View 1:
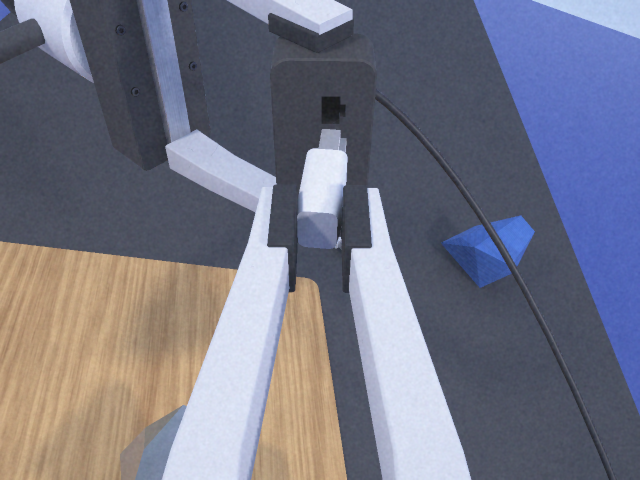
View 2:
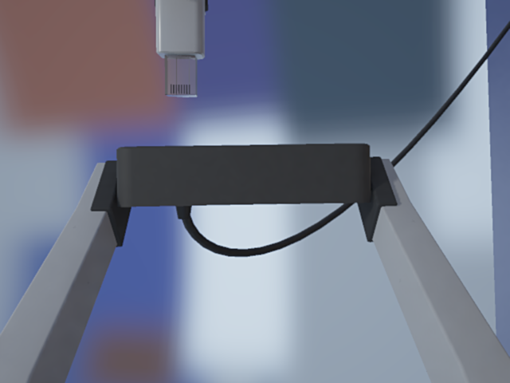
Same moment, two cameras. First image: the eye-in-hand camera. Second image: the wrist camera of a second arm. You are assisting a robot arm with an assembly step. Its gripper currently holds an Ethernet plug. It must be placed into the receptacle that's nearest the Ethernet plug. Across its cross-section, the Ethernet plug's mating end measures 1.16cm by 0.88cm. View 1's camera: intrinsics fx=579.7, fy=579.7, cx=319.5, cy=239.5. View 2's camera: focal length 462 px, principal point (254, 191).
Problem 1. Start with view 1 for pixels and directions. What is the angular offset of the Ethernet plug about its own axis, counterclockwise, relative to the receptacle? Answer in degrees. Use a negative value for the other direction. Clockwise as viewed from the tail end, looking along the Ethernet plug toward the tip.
0
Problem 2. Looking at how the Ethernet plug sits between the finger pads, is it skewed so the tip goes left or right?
Right
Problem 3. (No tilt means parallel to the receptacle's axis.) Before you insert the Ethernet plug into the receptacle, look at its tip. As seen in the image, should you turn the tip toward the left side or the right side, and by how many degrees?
The left side, 6 degrees
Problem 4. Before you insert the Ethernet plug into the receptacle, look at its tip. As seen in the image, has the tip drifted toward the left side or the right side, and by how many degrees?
The right side, 6 degrees
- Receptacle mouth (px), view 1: (330, 110)
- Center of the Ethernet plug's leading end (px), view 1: (331, 142)
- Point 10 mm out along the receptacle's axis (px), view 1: (331, 125)
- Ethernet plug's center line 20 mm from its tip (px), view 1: (325, 178)
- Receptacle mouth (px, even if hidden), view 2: (182, 150)
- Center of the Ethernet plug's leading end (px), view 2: (181, 95)
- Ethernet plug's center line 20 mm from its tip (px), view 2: (181, 42)
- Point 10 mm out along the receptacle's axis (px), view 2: (182, 124)
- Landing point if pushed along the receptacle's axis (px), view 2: (182, 150)
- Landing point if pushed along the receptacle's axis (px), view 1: (330, 110)
